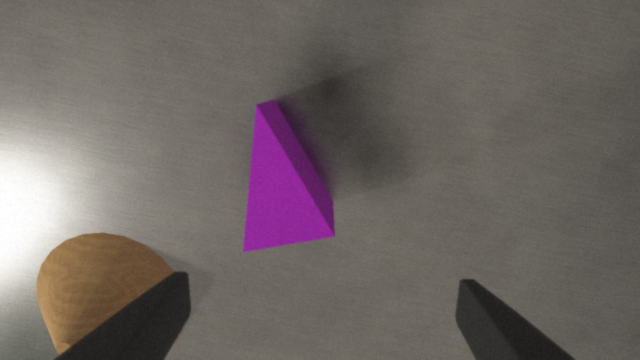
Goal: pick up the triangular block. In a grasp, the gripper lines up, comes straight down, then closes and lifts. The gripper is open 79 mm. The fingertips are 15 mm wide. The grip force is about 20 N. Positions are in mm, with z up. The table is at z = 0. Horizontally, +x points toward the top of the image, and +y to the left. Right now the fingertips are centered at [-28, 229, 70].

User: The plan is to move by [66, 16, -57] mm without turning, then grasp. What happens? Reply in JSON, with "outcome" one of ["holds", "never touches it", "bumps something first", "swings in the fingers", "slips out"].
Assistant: {"outcome": "never touches it"}

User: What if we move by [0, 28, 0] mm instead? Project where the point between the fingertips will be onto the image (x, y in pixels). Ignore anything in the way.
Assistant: [228, 293]

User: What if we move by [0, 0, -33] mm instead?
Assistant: [323, 246]

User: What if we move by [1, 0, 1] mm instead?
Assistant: [322, 293]
